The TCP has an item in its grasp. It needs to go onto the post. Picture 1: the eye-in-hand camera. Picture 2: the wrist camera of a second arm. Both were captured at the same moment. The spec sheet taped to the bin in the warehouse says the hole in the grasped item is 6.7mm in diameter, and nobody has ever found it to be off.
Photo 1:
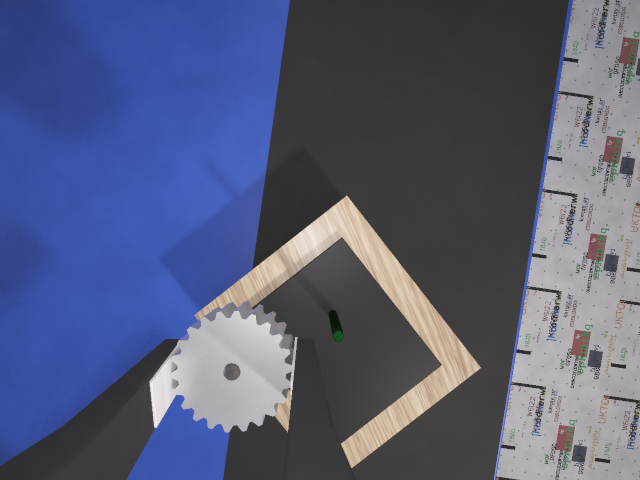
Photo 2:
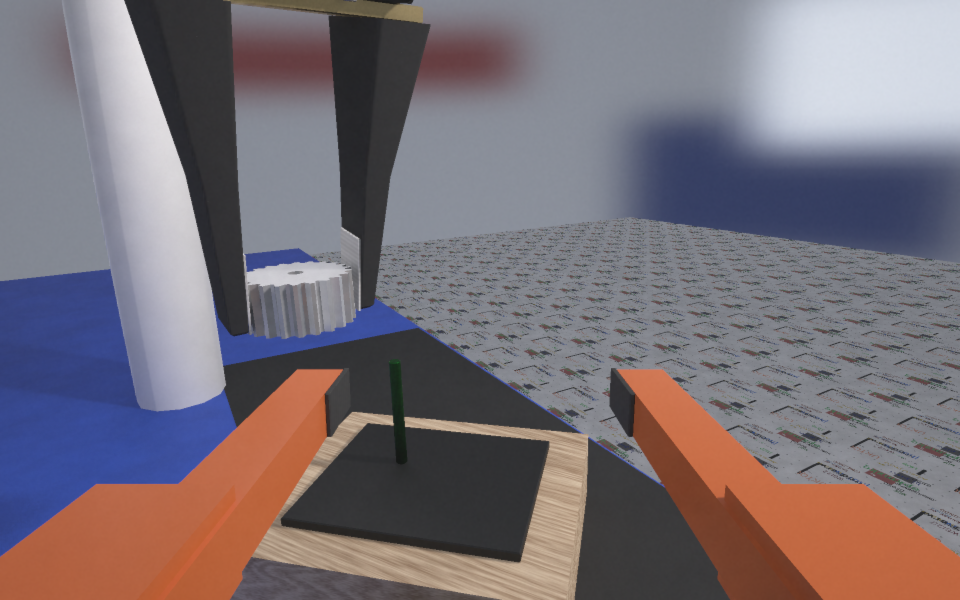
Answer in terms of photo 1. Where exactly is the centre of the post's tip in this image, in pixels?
(338, 336)

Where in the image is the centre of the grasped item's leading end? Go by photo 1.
(242, 354)

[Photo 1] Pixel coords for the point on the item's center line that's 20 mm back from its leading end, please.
(232, 370)

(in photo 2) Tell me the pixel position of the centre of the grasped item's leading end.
(301, 320)

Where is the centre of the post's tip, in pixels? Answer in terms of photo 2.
(394, 360)

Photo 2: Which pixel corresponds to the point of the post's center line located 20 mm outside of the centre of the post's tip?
(391, 322)

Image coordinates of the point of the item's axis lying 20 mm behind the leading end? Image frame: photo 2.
(295, 276)

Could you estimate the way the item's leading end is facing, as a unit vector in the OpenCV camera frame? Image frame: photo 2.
[0.03, 0.96, 0.27]

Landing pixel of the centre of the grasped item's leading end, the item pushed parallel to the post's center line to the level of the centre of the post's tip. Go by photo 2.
(308, 385)

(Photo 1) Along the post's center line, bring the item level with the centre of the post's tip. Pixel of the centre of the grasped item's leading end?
(253, 336)

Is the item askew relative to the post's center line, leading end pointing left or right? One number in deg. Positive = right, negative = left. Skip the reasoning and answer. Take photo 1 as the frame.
0

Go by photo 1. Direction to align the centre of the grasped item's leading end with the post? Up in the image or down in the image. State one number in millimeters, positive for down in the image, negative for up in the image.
0

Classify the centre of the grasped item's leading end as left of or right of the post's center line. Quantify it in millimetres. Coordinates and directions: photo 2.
left, 40 mm
